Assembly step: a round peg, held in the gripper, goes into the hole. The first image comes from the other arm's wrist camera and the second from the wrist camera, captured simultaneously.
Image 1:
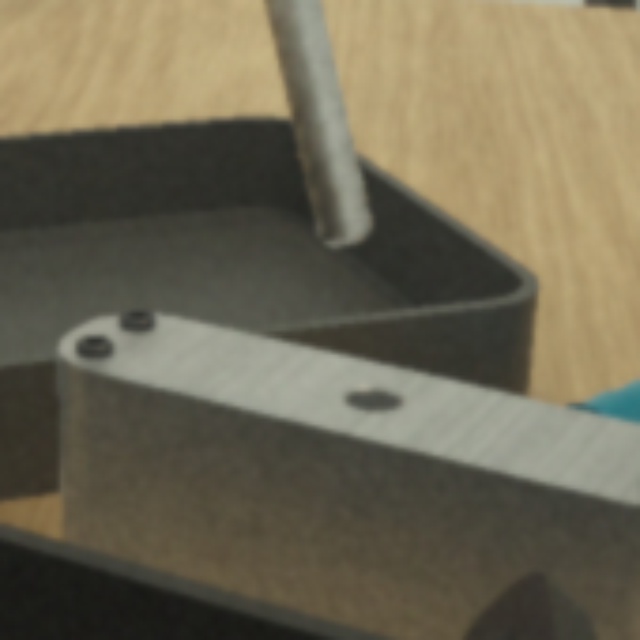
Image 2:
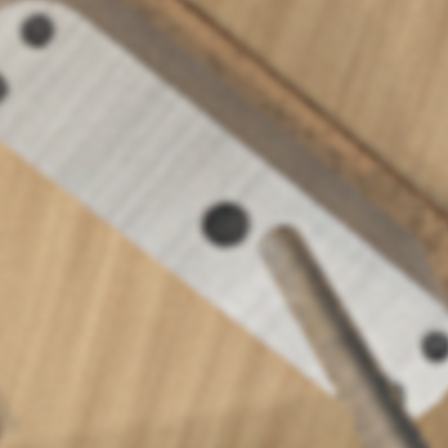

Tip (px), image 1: (347, 240)
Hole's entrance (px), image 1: (373, 398)
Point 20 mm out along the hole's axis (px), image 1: (384, 221)
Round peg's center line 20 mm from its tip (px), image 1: (302, 45)
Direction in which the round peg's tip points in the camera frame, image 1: [0.22, 0.93, 0.30]
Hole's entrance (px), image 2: (225, 226)
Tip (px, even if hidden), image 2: (278, 241)
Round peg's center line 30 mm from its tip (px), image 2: (366, 393)
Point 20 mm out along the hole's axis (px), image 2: (233, 282)
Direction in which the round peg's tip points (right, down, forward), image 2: [-0.29, -0.56, 0.78]
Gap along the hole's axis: 19.9 mm
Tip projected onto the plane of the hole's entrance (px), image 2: (267, 188)
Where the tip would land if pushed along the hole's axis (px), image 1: (338, 420)
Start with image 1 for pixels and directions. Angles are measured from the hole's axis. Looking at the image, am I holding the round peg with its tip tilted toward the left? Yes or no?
No
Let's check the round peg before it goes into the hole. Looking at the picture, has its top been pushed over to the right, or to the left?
Left
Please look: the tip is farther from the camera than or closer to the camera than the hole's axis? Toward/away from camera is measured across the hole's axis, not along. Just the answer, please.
Closer
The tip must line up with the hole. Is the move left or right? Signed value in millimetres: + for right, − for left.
3.6
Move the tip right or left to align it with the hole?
Right
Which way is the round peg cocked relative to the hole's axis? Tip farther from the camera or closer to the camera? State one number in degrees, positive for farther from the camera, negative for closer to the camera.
-7
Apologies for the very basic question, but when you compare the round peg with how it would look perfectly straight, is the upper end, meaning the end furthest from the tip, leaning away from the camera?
Yes
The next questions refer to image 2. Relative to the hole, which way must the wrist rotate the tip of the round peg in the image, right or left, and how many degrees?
Right, 11 degrees
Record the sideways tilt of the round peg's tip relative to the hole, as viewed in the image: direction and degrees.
Left, 11°
